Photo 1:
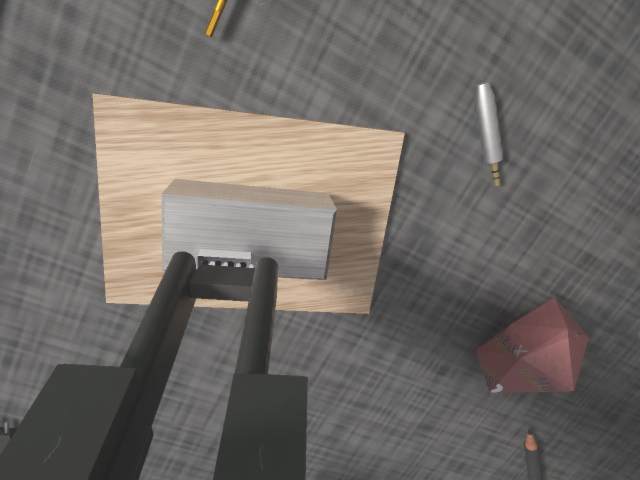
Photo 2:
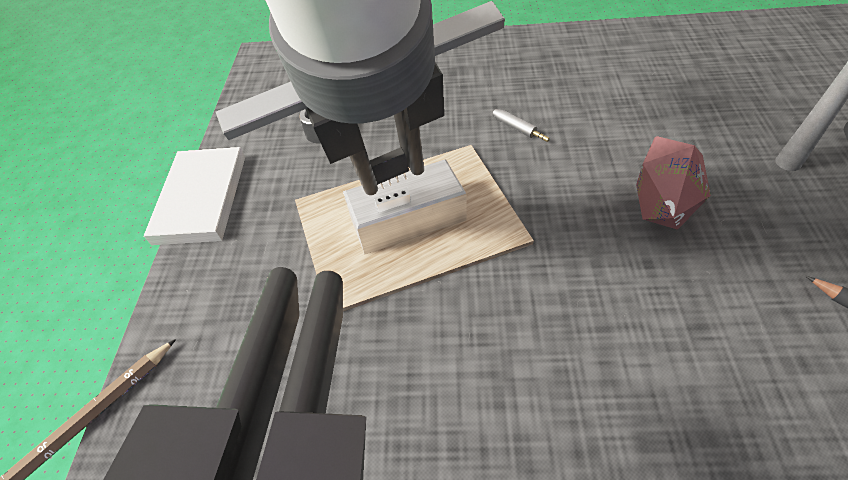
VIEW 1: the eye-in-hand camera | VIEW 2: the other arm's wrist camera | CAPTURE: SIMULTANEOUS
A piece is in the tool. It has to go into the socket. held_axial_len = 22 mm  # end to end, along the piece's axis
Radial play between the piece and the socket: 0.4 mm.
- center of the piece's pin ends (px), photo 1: x=232, y=265
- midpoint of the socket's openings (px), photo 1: x=224, y=264
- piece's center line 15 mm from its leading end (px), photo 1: x=224, y=282
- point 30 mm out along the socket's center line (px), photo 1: x=216, y=301
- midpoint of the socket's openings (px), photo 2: x=391, y=196
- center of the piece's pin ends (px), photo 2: x=394, y=183
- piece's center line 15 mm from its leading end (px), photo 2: x=388, y=166
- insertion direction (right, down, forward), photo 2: [0.07, 0.59, 0.80]
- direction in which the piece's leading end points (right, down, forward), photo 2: [0.16, 0.55, 0.82]
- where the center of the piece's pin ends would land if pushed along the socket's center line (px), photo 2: x=395, y=190
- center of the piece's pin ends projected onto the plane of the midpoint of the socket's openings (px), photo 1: x=233, y=258
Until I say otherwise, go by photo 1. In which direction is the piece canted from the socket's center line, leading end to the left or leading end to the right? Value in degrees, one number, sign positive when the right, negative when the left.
5.8
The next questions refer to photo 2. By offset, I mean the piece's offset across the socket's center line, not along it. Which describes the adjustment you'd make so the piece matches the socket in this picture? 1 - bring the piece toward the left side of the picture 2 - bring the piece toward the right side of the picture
1
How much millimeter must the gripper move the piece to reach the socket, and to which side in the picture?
2.7 mm to the left
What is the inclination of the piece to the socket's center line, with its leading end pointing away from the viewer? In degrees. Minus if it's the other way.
1.6
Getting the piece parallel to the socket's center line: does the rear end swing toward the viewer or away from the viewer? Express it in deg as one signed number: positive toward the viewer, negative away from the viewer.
-1.6
